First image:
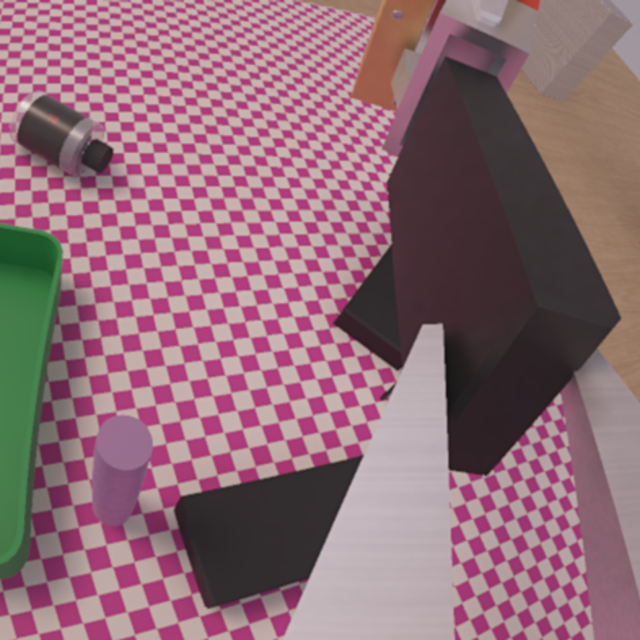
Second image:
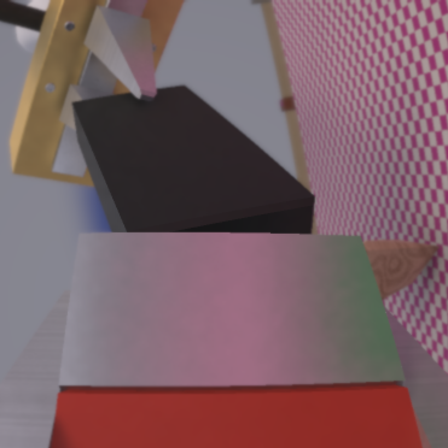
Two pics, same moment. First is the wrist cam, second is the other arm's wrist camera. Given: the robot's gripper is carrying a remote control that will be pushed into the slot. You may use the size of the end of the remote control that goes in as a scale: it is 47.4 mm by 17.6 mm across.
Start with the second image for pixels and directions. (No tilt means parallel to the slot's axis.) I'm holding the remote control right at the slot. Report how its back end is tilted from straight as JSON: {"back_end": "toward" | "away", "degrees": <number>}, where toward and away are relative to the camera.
{"back_end": "away", "degrees": 11}
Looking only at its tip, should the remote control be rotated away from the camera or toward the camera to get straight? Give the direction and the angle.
Away from the camera, 11°
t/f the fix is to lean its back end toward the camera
true
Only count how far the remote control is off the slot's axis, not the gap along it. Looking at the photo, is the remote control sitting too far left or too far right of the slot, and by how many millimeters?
Too far right, 3.2 mm
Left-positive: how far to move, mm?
3.2 mm
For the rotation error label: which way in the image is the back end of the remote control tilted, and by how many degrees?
Left, 17°
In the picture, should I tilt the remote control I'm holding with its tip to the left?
Yes
